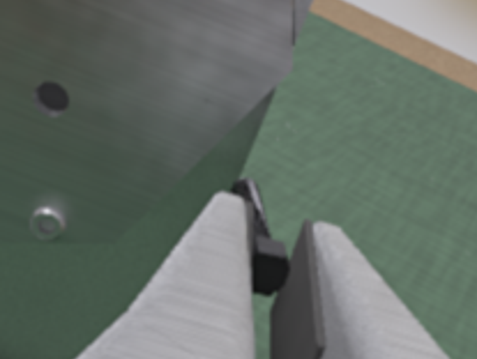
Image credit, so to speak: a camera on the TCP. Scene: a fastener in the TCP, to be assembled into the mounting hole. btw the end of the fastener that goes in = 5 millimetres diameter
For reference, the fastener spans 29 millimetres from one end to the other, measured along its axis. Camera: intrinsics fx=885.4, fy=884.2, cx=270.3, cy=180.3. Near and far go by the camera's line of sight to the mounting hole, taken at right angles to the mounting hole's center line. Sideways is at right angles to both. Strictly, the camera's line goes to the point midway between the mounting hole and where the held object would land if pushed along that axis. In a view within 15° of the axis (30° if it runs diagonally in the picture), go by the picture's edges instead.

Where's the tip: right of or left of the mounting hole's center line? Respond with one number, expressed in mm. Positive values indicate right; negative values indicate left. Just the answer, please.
36.5
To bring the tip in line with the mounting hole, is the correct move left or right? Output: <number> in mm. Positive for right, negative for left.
-36.5
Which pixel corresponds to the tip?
x=244, y=189
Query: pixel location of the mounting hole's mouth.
x=50, y=99
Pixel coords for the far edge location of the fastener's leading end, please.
x=238, y=201
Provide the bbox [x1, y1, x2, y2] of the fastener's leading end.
[230, 177, 257, 202]
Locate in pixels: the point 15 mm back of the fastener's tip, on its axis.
x=253, y=230
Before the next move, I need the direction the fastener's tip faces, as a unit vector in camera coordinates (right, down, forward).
[-0.13, -0.42, 0.90]
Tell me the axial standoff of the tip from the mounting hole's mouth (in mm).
1.4
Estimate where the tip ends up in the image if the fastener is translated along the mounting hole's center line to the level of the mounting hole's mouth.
x=244, y=186
